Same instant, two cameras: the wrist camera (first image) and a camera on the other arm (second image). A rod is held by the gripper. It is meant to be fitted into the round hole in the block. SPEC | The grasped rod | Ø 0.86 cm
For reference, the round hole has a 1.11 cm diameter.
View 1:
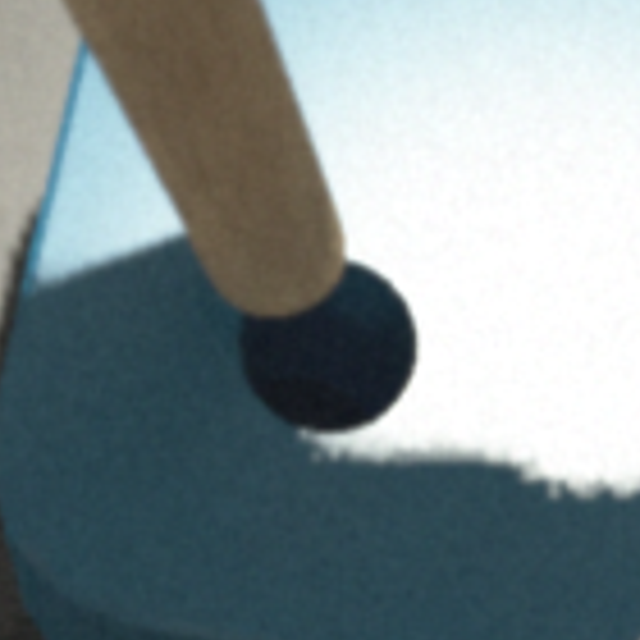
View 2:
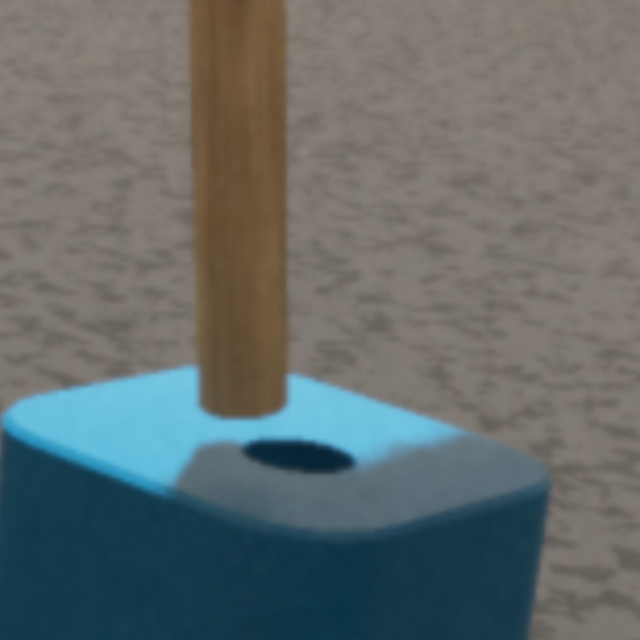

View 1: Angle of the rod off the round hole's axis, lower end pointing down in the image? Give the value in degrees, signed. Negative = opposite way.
2

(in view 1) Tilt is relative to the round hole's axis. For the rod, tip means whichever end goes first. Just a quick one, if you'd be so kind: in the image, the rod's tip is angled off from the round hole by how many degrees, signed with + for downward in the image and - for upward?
+2°

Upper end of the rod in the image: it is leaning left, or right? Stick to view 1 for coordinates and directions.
left

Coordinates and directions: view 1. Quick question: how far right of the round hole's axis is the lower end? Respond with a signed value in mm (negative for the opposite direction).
-3.5

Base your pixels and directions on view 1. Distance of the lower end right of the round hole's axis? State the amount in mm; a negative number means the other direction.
-3.5

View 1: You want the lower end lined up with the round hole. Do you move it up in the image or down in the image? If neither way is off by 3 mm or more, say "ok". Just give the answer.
down

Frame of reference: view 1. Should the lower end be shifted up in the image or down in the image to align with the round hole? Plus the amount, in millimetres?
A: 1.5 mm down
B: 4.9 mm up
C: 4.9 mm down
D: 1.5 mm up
C
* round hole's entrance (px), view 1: (330, 344)
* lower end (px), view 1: (275, 245)
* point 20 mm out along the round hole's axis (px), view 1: (352, 264)
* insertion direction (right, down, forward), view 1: [0.00, 0.29, 0.96]
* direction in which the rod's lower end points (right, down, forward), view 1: [0.17, 0.33, 0.93]
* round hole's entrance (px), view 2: (299, 455)
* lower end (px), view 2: (242, 402)
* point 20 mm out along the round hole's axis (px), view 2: (323, 252)
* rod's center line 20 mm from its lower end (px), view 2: (239, 202)
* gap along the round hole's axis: 4.8 mm
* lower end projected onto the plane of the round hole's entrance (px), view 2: (237, 450)
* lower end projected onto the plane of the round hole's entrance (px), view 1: (271, 265)
